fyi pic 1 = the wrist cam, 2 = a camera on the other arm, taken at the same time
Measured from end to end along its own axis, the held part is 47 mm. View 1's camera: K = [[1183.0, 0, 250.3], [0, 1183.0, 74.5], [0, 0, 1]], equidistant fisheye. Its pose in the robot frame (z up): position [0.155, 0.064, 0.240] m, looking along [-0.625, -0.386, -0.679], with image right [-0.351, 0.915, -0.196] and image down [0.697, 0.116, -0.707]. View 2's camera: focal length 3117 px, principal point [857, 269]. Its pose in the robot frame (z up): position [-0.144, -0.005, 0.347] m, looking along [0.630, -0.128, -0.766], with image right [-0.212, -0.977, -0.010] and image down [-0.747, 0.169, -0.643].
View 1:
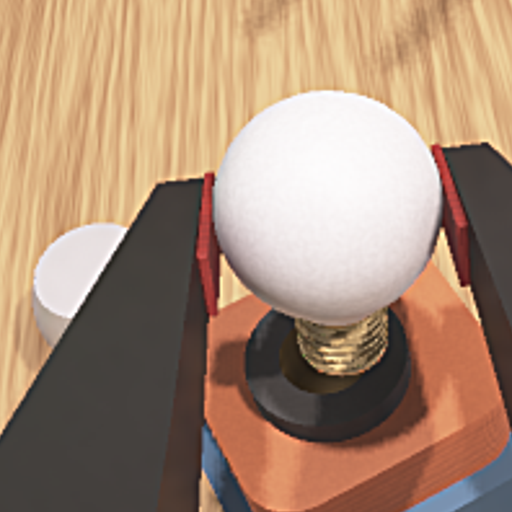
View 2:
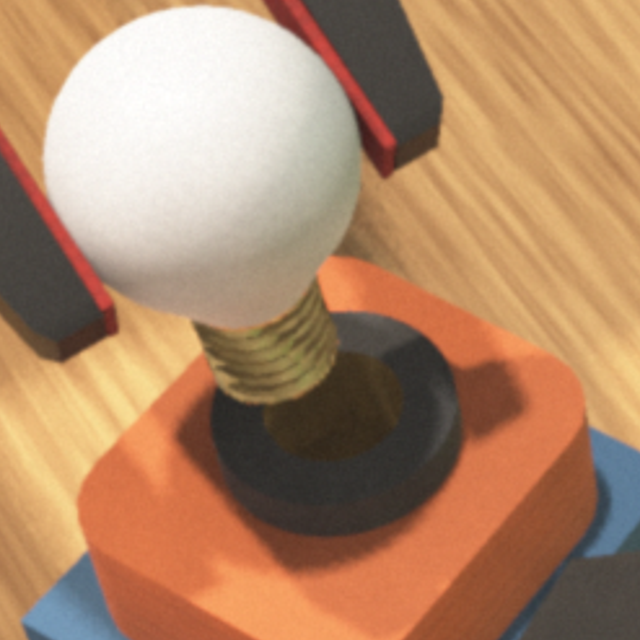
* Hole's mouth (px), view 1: [325, 353]
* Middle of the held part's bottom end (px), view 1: [343, 339]
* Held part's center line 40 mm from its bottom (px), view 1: [323, 164]
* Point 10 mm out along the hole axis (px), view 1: [315, 319]
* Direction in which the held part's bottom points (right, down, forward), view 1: [0.12, 0.72, 0.68]
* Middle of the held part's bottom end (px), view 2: [274, 353]
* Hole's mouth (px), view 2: [333, 405]
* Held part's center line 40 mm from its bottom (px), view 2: [183, 107]
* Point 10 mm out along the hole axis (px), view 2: [320, 347]
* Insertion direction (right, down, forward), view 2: [0.01, 0.64, 0.77]
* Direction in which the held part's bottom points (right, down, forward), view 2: [0.07, 0.61, 0.79]
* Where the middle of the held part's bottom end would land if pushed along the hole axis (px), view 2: [286, 402]
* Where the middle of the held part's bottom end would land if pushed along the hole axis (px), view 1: [350, 367]

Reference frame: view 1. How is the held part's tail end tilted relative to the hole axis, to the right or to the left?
Right

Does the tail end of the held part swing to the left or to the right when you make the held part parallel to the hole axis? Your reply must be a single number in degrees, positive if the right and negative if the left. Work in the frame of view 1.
-4

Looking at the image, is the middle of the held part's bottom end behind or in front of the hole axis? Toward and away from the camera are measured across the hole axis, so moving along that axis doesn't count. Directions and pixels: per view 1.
In front

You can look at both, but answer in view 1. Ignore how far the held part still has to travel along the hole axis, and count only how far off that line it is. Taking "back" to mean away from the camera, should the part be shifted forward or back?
back

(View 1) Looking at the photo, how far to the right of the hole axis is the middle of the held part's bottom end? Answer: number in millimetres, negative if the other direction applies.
3

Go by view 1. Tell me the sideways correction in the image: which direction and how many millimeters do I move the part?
Left, 3 mm

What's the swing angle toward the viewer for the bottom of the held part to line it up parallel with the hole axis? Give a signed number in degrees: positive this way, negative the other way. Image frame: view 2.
1
